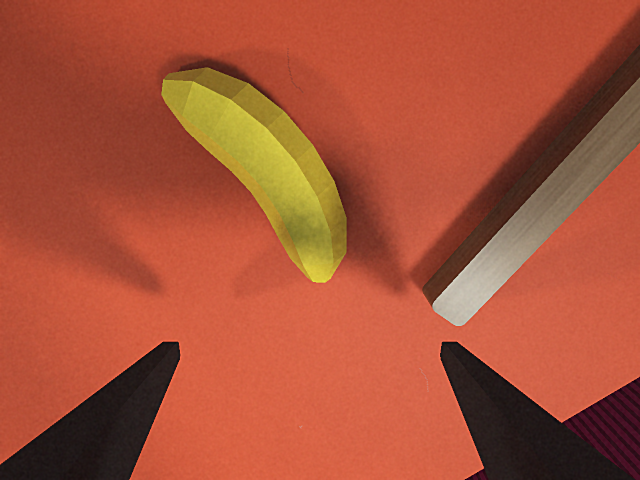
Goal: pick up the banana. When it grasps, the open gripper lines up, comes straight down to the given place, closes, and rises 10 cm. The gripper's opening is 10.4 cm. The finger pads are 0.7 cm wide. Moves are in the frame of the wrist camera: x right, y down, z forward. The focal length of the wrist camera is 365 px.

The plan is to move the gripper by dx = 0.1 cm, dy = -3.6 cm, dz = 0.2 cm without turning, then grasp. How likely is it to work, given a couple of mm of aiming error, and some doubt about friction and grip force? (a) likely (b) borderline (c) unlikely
b

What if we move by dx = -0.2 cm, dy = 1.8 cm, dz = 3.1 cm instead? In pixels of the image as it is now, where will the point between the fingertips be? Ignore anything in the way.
(308, 366)

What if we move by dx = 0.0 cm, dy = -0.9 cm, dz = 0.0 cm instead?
(311, 325)

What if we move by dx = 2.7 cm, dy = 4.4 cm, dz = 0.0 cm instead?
(378, 459)

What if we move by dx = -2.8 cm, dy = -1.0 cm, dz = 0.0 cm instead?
(242, 324)

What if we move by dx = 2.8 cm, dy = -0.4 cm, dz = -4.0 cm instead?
(404, 374)
